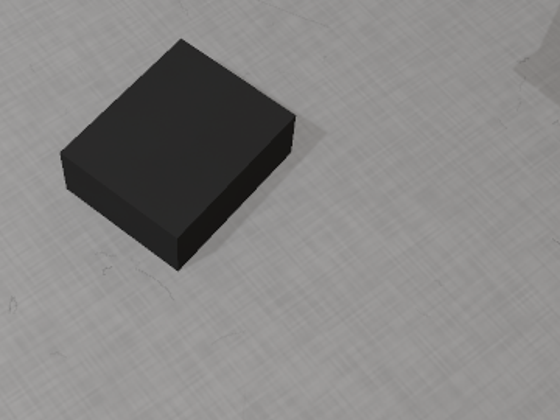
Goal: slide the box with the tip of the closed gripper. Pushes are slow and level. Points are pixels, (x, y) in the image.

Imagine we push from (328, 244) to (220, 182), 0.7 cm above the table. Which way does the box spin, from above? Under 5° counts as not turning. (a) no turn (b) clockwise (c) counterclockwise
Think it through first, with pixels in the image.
In the image, it goes mostly left.
The center of mass is at (179, 152). Projected to the push's height, it's at (179, 159).
The push's line passes through the center of mass.
Pushing left, through the center of mass, slides it with almost no turn.
Answer: a
